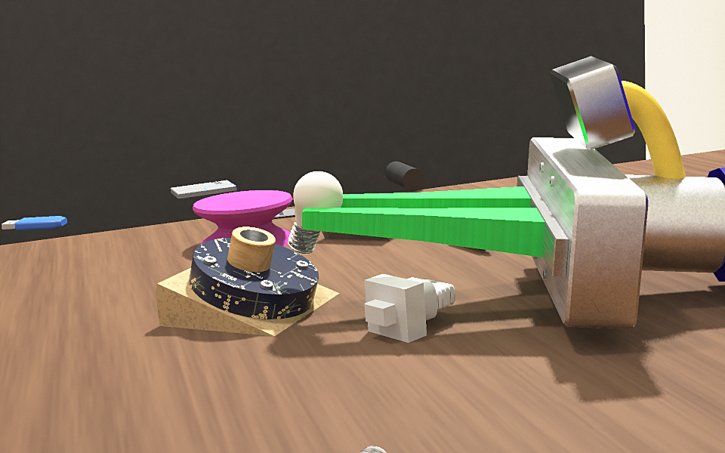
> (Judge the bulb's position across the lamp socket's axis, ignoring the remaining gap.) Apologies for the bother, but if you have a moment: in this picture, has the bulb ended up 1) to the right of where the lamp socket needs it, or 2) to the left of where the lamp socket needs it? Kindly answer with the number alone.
1
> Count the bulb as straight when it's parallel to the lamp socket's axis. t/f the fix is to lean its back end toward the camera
false
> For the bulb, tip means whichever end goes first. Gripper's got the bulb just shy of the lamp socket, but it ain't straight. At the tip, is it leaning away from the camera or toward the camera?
Away
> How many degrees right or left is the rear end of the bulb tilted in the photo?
6° right.
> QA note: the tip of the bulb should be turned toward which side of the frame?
Right
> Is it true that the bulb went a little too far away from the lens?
No
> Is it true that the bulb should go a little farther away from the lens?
Yes
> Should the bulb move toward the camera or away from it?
away
